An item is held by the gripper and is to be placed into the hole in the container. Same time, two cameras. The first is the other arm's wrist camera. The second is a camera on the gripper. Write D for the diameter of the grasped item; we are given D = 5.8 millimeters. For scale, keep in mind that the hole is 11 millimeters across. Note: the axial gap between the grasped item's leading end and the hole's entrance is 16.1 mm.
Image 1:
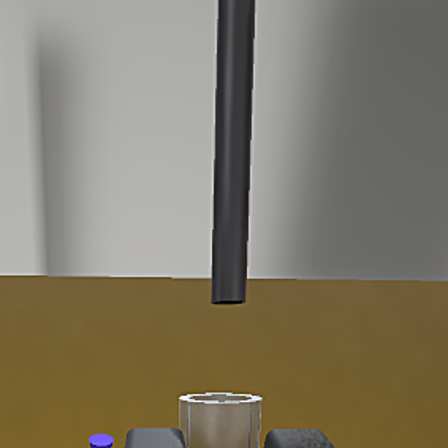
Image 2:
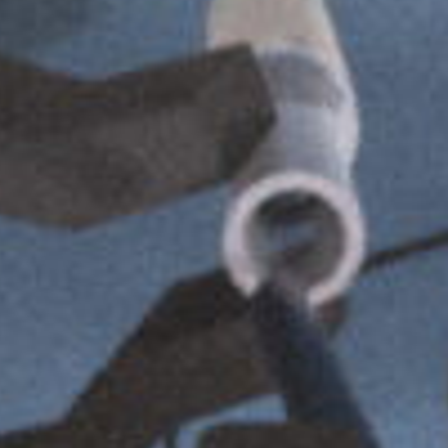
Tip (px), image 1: [228, 302]
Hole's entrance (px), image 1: [219, 397]
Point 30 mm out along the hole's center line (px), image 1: [225, 215]
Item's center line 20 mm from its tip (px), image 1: [231, 174]
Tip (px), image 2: [278, 304]
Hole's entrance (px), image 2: [293, 242]
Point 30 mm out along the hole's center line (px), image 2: [305, 339]
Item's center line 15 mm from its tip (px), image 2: [299, 353]
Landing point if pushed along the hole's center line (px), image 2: [274, 254]
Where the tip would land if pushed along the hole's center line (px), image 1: [225, 399]
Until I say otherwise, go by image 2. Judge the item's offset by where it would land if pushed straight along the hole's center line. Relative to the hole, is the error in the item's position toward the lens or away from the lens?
Away from the lens
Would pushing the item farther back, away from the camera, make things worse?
Yes
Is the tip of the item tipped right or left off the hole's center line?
Left
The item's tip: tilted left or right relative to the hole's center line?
Left
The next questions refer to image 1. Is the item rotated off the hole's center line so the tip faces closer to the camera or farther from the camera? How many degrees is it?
5.3° closer
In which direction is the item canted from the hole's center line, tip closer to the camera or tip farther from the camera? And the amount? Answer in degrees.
5.3° closer
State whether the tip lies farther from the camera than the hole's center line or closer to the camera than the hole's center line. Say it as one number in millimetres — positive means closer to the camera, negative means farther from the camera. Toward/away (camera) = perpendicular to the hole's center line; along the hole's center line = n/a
+2.1
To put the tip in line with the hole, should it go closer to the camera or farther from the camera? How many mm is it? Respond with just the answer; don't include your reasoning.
2.1 mm farther
